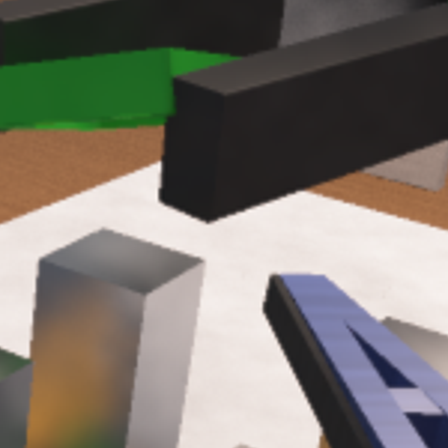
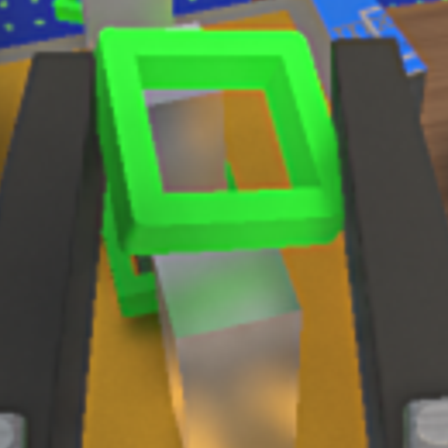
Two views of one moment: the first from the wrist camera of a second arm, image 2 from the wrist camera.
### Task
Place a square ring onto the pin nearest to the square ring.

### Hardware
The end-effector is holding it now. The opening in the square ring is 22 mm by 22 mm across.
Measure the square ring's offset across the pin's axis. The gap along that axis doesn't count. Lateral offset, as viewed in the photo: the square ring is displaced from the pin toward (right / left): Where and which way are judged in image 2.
Left

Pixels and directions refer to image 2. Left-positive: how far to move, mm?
-1.0 mm

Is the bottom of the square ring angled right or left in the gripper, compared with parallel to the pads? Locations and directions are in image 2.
Left

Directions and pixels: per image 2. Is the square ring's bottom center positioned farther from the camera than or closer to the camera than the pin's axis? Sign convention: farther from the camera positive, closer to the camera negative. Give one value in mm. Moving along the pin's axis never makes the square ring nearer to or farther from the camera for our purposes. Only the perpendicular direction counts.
4.6

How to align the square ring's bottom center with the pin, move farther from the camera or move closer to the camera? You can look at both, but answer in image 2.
Closer

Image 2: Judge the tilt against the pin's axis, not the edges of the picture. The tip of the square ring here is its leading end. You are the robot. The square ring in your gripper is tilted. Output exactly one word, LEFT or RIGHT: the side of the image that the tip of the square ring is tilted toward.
LEFT

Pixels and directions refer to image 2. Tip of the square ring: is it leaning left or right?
Left.

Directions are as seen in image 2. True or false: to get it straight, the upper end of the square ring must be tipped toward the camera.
False

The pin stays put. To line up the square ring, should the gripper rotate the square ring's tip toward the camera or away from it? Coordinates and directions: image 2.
Rotate the tip 9° toward the camera.

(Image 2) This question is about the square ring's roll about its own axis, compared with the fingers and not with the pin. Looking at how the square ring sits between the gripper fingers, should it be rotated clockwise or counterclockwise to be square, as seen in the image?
Clockwise

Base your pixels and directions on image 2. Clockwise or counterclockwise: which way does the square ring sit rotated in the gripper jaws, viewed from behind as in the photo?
Counterclockwise
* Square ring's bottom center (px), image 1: [125, 123]
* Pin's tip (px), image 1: [123, 259]
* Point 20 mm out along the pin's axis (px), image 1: [138, 136]
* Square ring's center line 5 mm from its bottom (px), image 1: [124, 89]
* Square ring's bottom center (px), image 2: [209, 154]
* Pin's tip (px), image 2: [223, 274]
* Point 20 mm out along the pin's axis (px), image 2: [218, 192]
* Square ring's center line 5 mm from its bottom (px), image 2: [219, 134]
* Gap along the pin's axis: 23.0 mm
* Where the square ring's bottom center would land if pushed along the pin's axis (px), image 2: [215, 250]
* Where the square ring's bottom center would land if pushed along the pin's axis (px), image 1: [108, 267]
